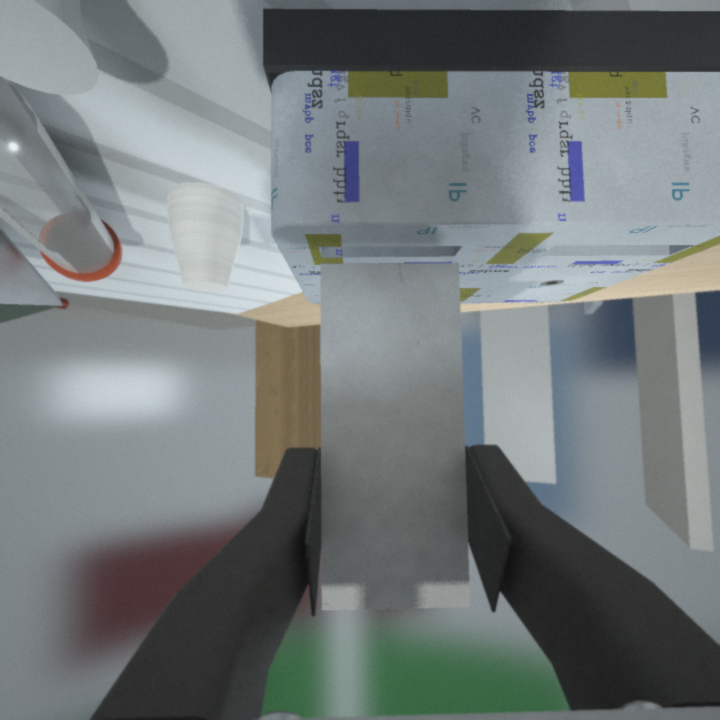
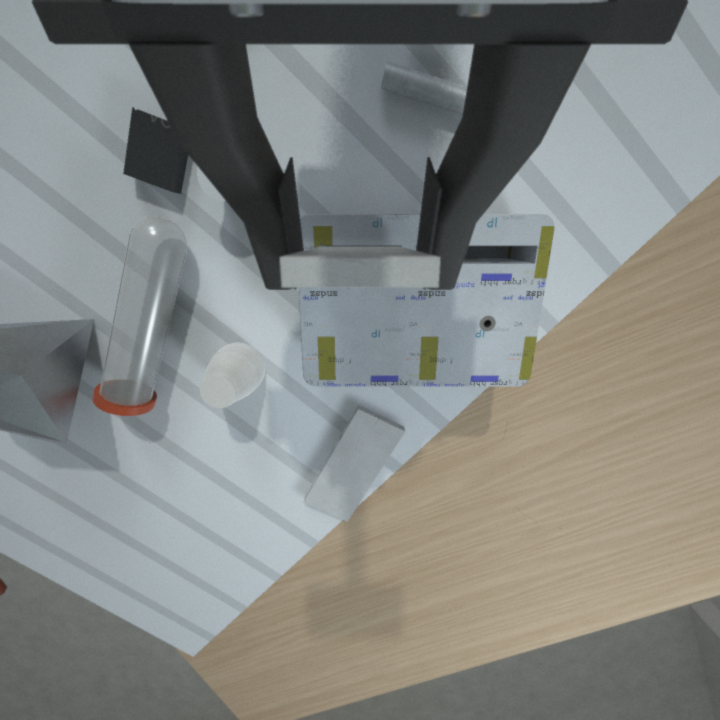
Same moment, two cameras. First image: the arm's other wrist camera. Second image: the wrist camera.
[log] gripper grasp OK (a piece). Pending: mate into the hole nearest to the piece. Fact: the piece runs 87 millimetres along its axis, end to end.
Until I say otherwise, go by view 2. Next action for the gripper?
It's lined up and straight, so push it straight in.
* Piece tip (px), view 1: x=388, y=267
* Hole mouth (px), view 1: x=389, y=251
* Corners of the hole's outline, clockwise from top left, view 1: x=319, y=246, x=462, y=246, x=454, y=256, x=321, y=257
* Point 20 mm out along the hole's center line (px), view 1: x=390, y=324
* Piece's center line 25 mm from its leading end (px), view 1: x=390, y=359
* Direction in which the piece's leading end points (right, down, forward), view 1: [-0.01, -1.00, 0.07]
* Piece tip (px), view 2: x=359, y=254
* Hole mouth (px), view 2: x=360, y=254
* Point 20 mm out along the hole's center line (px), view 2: x=360, y=257
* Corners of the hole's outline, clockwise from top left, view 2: x=319, y=245, x=402, y=245, x=401, y=263, x=320, y=263
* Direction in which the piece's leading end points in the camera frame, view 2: [0.00, -0.32, 0.95]
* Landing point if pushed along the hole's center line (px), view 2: x=359, y=253
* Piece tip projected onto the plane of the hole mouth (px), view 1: x=388, y=251
